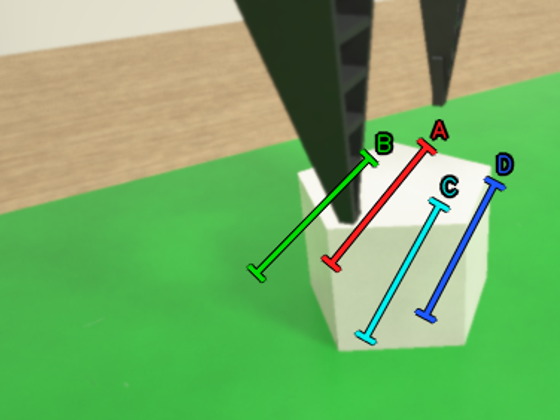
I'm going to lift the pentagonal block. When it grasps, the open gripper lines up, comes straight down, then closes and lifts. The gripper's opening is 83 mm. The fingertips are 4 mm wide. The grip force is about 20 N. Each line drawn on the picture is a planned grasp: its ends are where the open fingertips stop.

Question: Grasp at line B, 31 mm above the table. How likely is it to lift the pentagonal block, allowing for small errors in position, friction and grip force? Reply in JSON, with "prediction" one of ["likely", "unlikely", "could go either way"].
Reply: {"prediction": "unlikely"}
